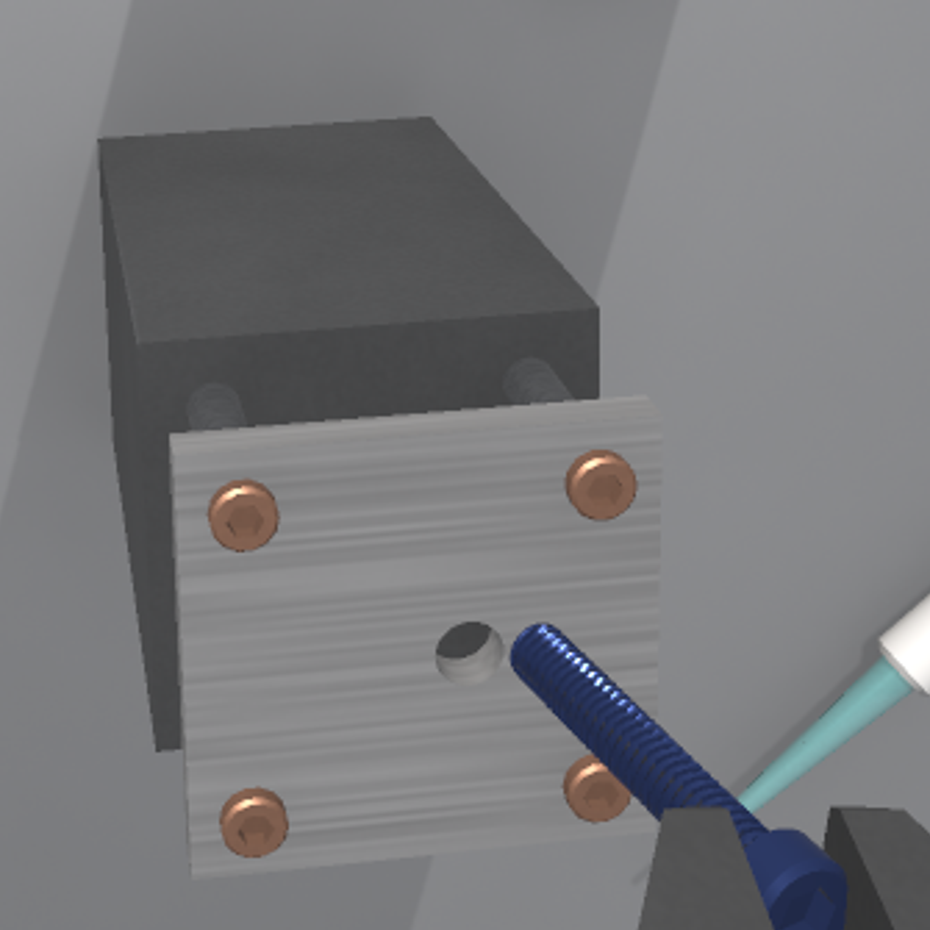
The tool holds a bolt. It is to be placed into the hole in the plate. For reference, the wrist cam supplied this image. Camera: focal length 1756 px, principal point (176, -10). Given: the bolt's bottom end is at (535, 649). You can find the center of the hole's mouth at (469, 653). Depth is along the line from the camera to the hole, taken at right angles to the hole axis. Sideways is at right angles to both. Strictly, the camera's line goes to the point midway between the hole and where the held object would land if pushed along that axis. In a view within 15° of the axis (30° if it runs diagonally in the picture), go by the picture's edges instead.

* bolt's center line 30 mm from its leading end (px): (786, 898)
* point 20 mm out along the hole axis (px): (540, 807)
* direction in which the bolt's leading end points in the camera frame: [-0.35, -0.19, 0.92]
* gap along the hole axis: 8.8 mm
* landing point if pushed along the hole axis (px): (504, 590)
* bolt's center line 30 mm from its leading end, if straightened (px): (676, 919)
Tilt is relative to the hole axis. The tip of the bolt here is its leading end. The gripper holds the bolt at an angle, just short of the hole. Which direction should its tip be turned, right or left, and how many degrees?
Right, 13 degrees
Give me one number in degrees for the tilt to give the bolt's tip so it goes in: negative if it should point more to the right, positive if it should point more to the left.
-13°
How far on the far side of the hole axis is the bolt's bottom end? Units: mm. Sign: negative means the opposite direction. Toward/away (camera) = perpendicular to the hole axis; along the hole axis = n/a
-3.9
